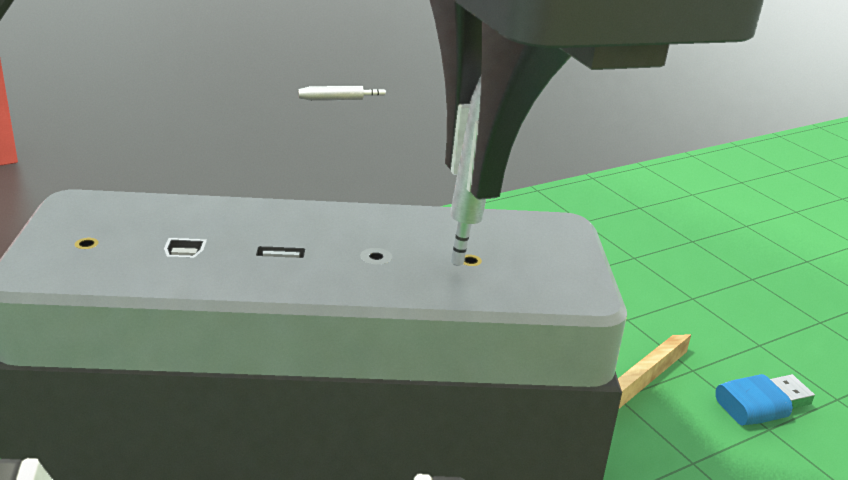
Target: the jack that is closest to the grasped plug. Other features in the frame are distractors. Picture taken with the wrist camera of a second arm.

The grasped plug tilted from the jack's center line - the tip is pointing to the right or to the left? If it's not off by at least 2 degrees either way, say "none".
left

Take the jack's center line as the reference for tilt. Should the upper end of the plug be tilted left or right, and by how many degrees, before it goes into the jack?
Left, 5 degrees

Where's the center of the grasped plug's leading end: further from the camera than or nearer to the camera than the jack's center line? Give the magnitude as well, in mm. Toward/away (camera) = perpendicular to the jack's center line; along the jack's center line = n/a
nearer, 6 mm

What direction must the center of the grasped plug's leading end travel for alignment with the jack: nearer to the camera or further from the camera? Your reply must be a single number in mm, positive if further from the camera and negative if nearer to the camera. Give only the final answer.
+6

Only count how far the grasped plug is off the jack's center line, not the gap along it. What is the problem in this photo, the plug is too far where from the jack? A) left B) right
A
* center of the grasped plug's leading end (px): (456, 263)
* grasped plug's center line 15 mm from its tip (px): (466, 212)
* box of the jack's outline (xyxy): [463, 256, 477, 264]
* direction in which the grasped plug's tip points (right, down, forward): [-0.15, 0.88, 0.46]
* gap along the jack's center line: 2 mm
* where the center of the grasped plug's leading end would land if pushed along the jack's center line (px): (456, 270)
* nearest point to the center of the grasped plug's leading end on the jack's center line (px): (471, 253)
